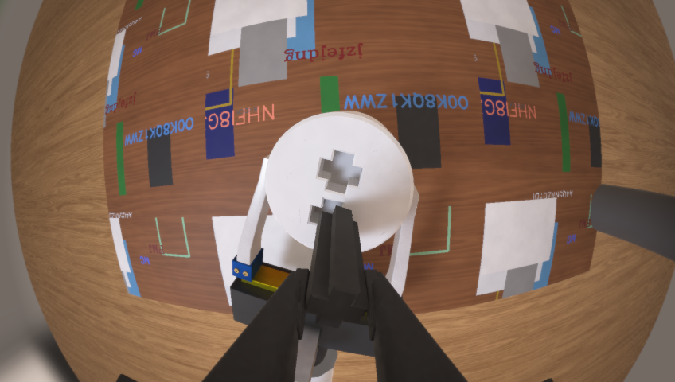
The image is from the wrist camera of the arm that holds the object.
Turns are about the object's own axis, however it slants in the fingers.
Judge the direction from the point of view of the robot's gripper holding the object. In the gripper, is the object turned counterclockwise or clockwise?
Clockwise
